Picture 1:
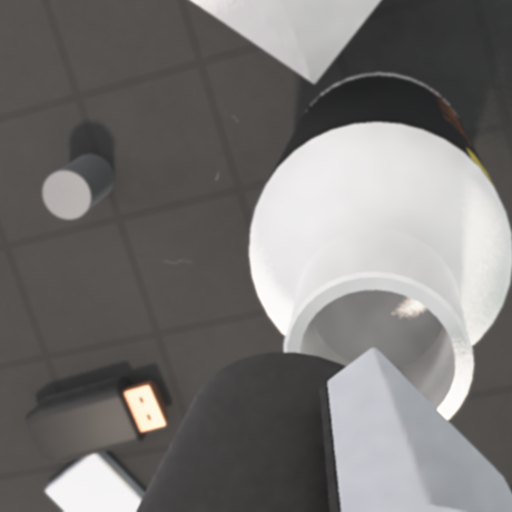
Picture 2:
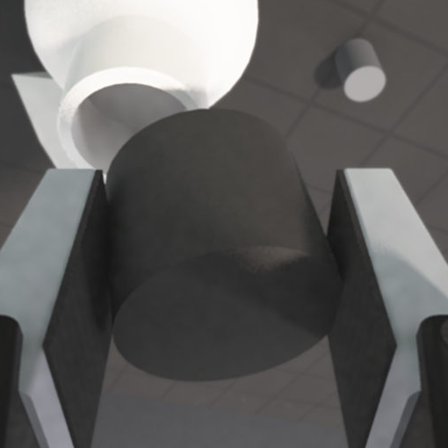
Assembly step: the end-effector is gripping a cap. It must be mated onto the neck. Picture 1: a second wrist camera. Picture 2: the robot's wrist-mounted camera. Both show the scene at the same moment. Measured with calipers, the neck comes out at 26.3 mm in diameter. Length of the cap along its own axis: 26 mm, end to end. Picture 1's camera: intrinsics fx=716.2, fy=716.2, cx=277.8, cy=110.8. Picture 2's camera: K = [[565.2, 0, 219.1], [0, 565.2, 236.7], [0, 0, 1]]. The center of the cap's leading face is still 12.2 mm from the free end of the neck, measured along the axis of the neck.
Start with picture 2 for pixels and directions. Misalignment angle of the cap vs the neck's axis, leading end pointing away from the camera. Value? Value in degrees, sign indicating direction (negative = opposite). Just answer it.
+1
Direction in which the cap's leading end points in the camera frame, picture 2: [-0.17, -0.74, 0.65]

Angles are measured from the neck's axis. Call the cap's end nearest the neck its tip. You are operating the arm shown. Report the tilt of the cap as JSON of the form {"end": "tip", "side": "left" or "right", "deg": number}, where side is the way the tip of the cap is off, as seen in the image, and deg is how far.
{"end": "tip", "side": "left", "deg": 7}

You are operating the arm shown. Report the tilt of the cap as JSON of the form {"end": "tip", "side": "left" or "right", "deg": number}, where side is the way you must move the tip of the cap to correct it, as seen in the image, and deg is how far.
{"end": "tip", "side": "right", "deg": 7}
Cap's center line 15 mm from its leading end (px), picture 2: [217, 258]
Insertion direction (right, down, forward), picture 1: [0.14, -0.20, 0.97]
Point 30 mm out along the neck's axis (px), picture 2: [123, 273]
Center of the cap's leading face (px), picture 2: [202, 187]
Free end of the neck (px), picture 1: [376, 361]
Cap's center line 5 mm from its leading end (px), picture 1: [293, 487]
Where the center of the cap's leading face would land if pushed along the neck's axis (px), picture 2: [200, 138]
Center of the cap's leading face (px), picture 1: [301, 457]
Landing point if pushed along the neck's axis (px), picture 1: [310, 400]
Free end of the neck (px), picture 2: [134, 136]
